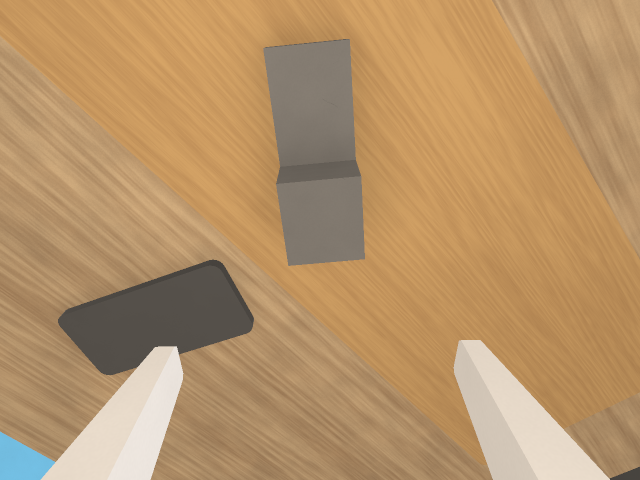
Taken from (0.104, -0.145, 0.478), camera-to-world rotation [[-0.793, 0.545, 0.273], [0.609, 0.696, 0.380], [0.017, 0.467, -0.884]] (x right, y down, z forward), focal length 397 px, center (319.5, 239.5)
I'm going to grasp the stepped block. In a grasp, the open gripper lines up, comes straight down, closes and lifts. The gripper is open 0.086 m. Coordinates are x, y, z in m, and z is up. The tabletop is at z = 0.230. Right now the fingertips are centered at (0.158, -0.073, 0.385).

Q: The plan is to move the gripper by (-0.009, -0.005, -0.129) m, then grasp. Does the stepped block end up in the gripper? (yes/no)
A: yes
